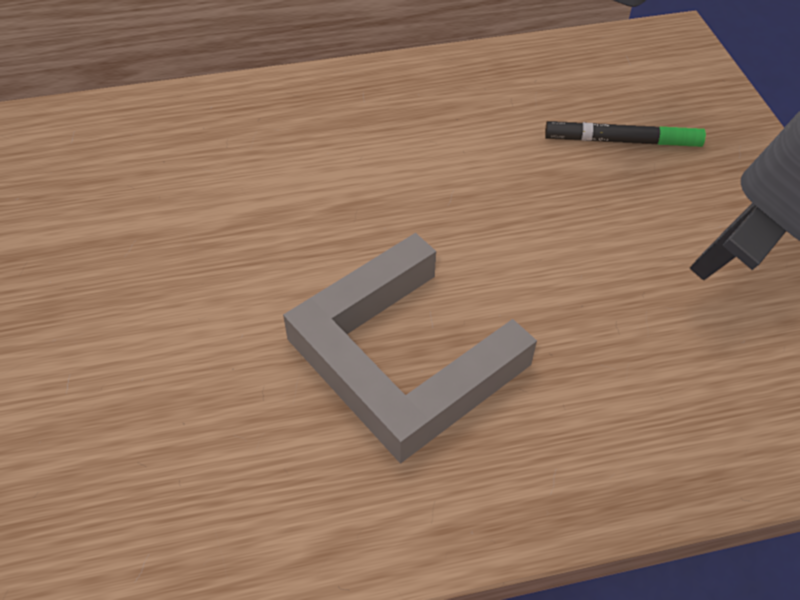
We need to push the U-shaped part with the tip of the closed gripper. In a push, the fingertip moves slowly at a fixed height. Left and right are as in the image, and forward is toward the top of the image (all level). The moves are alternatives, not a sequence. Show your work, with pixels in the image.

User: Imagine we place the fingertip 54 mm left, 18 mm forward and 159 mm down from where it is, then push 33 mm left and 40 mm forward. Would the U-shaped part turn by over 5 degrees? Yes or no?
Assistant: Center of mass: (395, 349)
Path: (550, 395) to (499, 348)
Looking along the push, its line passes 61 mm right of the center of mass.
Pushing on the right turns it counterclockwise.
Answer: Yes

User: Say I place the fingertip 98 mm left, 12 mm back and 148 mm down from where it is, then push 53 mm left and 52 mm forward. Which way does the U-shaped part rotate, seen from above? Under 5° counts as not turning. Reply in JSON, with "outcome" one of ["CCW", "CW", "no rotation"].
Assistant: Center of mass: (395, 349)
Path: (491, 425) to (412, 359)
Looking along the push, its line passes 1 mm left of the center of mass.
That leaves almost no lever to turn it.
Answer: {"outcome": "no rotation"}

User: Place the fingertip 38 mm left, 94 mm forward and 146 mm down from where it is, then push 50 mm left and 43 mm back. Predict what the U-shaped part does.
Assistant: Center of mass: (395, 349)
Path: (564, 297) to (501, 345)
Looking along the push, its line passes 50 mm left of the center of mass.
Pushing on the left turns it clockwise.
Answer: It slides, and turns clockwise by about 10° (seen from above).

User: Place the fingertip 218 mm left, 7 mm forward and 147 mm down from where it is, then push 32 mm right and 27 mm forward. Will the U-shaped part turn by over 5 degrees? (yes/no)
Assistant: Center of mass: (395, 349)
Path: (313, 399) to (361, 367)
The line of the push goes through the center of mass.
That leaves almost no lever to turn it.
Answer: no
